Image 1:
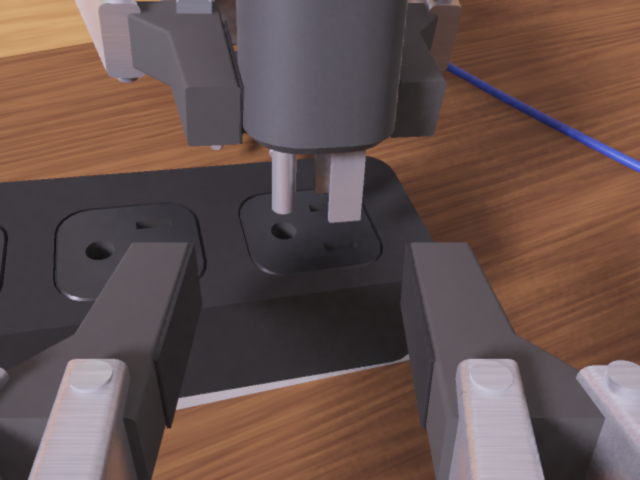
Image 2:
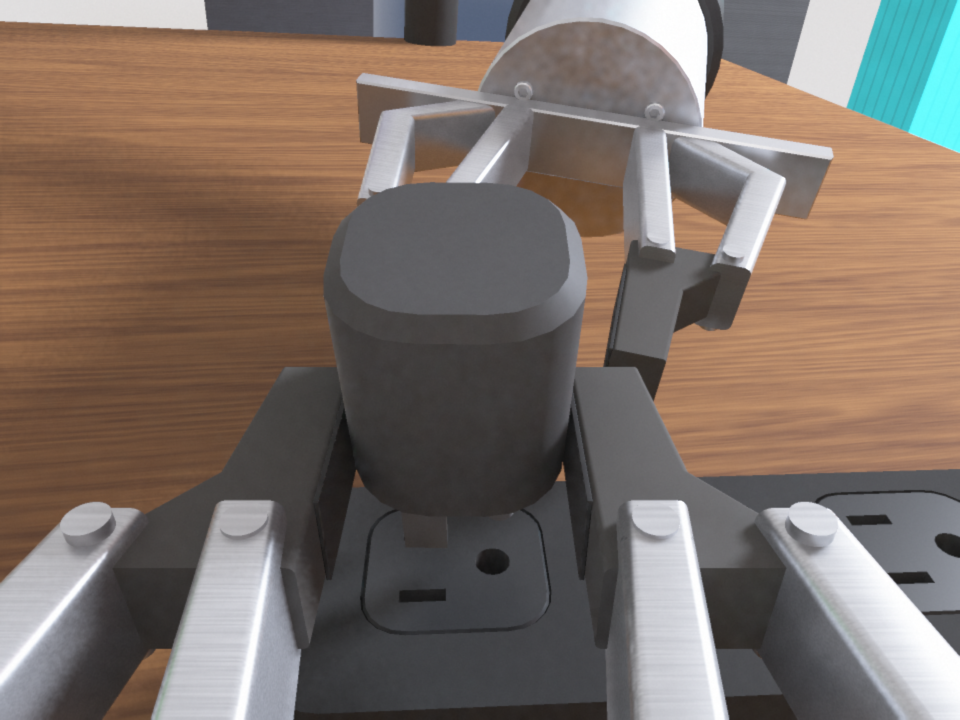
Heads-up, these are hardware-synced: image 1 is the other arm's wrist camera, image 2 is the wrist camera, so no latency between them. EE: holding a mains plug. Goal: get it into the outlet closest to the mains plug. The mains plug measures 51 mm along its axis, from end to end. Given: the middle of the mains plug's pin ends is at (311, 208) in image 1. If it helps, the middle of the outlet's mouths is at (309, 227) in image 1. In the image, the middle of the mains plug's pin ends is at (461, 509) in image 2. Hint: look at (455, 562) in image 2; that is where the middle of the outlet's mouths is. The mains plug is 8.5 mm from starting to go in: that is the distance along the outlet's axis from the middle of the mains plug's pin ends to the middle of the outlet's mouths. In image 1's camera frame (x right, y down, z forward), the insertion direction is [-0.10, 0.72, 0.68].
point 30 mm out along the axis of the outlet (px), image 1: (324, 108)
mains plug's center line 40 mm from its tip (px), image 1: (319, 4)
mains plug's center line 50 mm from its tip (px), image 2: (456, 247)
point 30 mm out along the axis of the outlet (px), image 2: (451, 409)
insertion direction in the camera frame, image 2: [0.00, 0.84, 0.54]
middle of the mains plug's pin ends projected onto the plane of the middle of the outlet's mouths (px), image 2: (462, 547)
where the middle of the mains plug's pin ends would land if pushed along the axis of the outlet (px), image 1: (308, 238)
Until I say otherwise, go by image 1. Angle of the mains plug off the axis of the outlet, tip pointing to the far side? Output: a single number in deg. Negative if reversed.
-12
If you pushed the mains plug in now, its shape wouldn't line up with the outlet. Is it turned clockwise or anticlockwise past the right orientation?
It's turned clockwise past it.
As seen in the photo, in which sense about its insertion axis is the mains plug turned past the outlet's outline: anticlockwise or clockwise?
clockwise
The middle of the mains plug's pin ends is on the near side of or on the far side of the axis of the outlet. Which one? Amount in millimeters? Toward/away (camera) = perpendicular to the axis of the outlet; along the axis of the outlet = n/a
near side, 3.4 mm
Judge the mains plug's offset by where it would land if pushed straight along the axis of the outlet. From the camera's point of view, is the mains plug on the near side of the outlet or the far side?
The near side.
